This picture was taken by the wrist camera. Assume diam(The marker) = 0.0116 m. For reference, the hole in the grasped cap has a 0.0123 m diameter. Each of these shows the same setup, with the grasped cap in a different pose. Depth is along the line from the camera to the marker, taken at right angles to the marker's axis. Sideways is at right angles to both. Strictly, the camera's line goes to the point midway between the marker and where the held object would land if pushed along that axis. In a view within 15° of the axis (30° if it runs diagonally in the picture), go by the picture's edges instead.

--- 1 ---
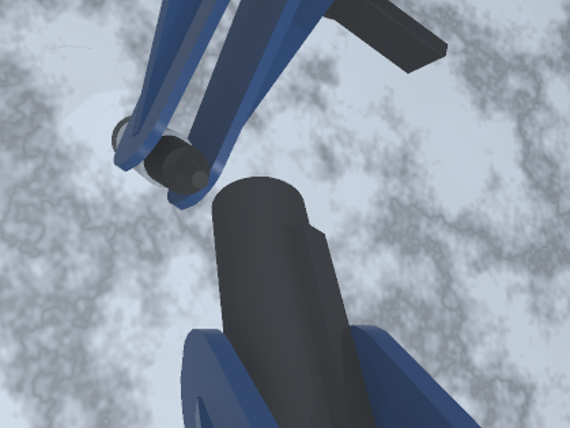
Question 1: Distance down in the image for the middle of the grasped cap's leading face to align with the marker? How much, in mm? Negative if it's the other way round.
+1.0
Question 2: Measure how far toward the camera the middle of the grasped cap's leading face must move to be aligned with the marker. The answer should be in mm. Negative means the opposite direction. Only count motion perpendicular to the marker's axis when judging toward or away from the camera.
+1.5

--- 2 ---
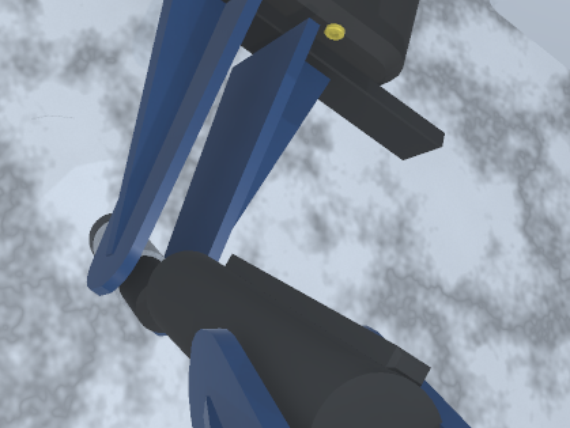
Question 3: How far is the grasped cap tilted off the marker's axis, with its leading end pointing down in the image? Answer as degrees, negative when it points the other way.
+3.5
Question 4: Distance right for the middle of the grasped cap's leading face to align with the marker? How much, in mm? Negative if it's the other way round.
+0.3
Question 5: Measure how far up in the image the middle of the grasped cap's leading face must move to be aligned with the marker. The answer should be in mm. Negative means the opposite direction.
-9.1

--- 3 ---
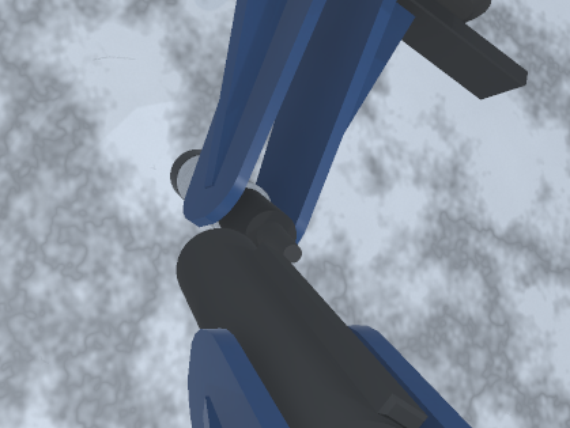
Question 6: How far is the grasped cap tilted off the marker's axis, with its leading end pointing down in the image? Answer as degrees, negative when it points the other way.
-2.2
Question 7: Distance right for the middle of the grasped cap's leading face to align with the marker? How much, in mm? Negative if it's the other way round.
+16.2

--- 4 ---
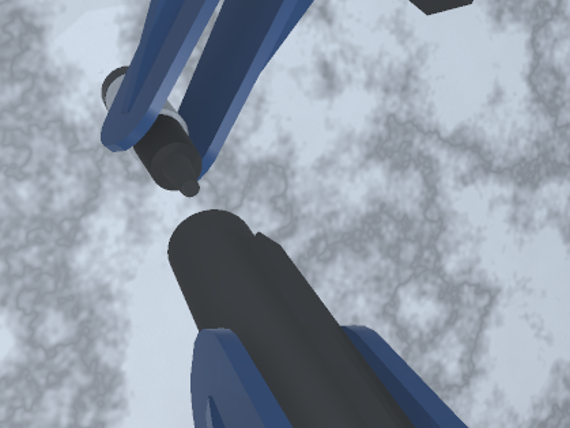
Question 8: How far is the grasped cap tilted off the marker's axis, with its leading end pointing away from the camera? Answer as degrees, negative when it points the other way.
+0.8
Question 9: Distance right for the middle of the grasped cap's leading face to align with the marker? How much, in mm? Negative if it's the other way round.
+2.6
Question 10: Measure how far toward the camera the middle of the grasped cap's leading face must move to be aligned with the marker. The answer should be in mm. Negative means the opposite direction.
+4.6
